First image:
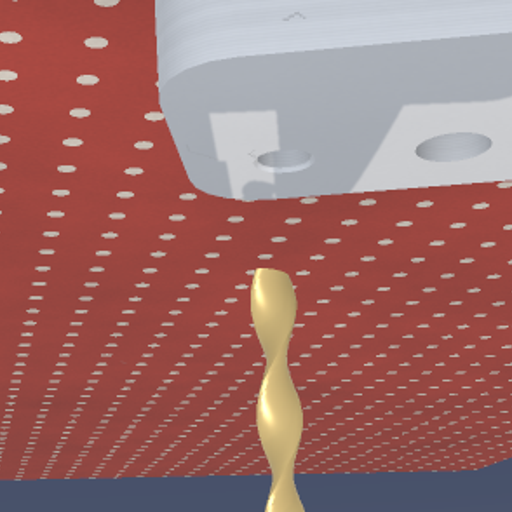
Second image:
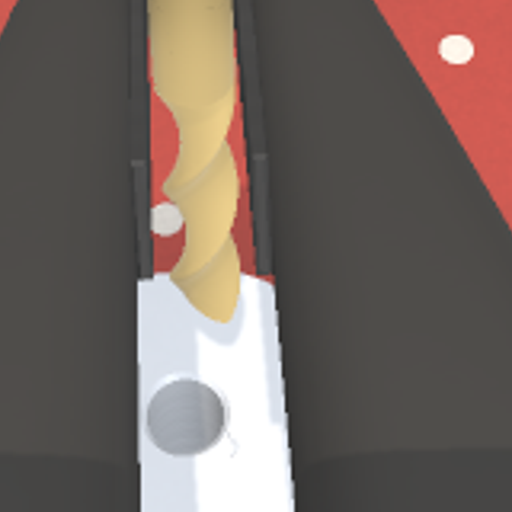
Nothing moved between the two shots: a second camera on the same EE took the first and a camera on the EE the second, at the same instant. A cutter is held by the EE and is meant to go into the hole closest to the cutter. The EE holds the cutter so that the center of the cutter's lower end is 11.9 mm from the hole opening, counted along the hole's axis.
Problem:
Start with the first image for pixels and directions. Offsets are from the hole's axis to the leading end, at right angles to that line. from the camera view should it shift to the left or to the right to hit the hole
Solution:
to the right
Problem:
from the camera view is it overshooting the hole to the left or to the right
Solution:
to the left
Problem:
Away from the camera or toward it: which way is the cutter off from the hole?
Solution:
away
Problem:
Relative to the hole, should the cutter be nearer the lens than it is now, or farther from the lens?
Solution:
Nearer
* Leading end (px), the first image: [271, 273]
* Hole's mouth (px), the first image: [284, 161]
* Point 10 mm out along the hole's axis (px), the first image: [289, 246]
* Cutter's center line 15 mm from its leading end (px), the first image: [278, 398]
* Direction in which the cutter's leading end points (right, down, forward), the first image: [-0.05, -0.99, 0.09]
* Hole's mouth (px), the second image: [185, 413]
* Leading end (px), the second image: [205, 297]
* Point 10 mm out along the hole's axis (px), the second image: [181, 358]
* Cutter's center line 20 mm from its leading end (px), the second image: [198, 167]
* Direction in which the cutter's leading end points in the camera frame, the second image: [0.05, 0.64, 0.77]
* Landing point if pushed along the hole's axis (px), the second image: [209, 364]
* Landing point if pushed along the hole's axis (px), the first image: [266, 175]
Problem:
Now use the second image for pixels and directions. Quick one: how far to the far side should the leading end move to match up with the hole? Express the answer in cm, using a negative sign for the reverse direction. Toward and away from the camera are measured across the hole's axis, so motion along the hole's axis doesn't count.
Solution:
-0.40
